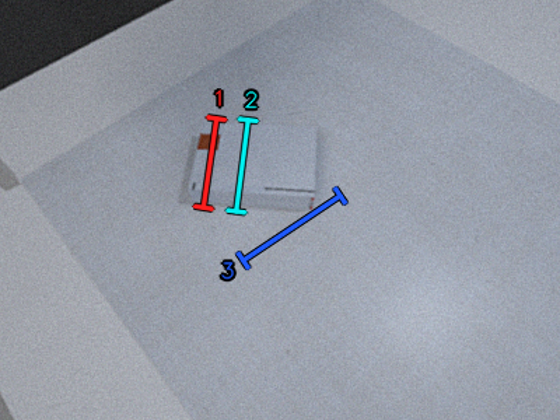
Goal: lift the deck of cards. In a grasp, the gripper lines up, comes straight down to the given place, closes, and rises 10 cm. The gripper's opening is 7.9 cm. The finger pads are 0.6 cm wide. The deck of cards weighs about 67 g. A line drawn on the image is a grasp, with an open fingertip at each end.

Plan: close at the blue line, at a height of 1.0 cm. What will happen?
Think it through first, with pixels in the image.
Open fingertips: [243, 260] and [340, 195]
Way in: clear.
Between the pads: nothing. They close 0.4 cm to the side of it.
Answer: The fingers miss it, and close on air.
